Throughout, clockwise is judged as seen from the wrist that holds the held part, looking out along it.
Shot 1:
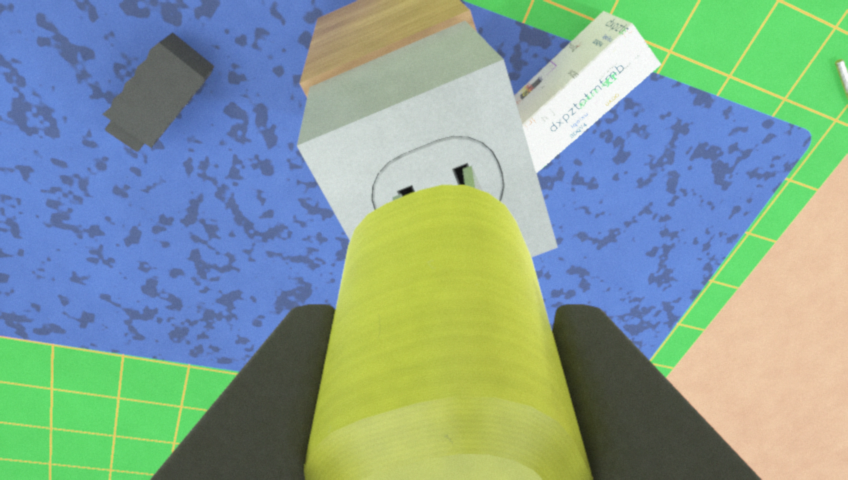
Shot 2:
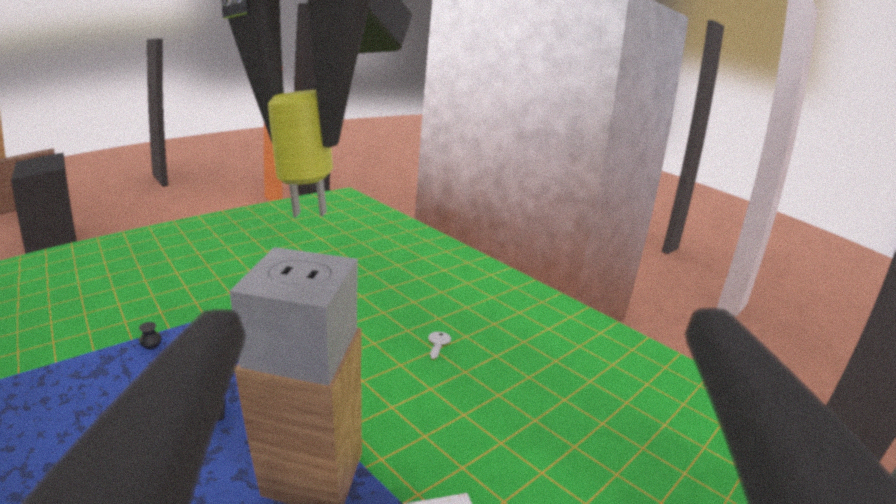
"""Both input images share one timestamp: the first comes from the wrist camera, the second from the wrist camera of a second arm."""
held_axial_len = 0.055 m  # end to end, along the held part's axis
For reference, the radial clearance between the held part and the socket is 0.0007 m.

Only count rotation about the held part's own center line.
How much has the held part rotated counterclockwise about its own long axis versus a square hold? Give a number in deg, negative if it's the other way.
+24
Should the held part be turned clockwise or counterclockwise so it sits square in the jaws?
clockwise
